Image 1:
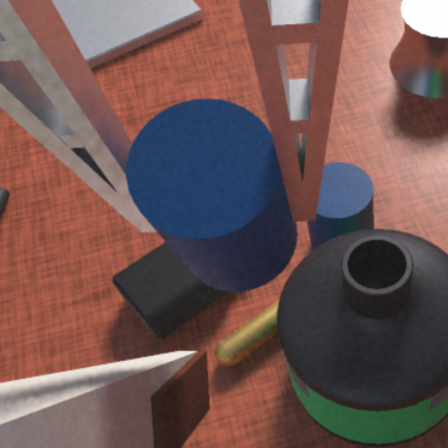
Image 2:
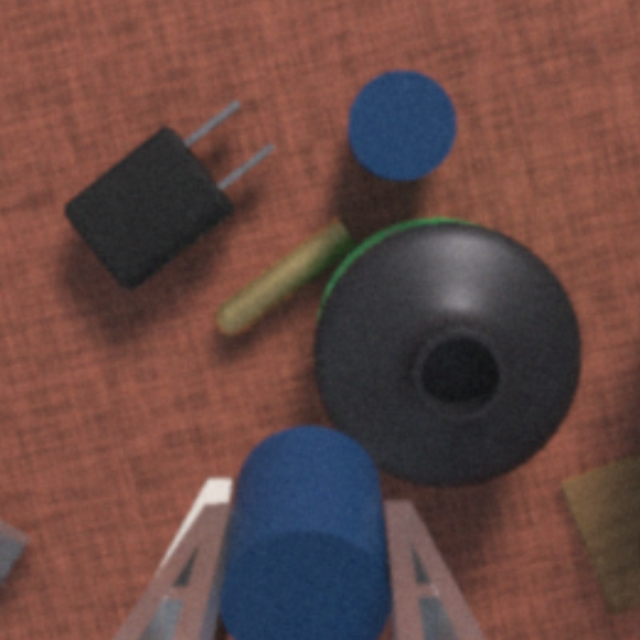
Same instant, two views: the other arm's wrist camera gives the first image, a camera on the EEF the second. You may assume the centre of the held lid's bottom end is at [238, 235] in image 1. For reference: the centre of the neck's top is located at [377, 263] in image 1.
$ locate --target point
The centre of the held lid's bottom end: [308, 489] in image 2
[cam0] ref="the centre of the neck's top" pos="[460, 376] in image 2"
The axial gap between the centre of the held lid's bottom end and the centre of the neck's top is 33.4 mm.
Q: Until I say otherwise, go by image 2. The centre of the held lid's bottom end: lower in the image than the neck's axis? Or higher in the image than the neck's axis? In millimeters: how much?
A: lower, 13.0 mm

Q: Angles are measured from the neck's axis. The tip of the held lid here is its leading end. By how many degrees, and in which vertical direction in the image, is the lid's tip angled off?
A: 15° up

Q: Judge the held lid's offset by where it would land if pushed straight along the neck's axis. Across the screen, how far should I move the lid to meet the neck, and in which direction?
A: 28.3 mm to the right

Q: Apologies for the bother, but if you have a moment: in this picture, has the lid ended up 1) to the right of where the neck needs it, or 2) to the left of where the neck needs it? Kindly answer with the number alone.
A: 2

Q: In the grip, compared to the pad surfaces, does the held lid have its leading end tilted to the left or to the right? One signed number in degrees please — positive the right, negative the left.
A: -1

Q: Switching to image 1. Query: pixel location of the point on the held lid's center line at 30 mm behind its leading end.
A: [203, 167]

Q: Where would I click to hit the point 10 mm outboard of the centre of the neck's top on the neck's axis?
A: [376, 241]

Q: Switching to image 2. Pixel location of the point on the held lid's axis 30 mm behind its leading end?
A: [305, 602]

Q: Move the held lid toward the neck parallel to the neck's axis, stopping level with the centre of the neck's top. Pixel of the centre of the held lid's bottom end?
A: [313, 442]

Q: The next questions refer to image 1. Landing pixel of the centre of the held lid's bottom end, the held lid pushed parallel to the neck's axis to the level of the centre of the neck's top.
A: [264, 315]

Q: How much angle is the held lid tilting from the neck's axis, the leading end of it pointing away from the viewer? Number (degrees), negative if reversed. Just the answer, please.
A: 15

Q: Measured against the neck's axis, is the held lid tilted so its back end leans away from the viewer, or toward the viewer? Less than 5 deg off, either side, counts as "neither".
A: toward
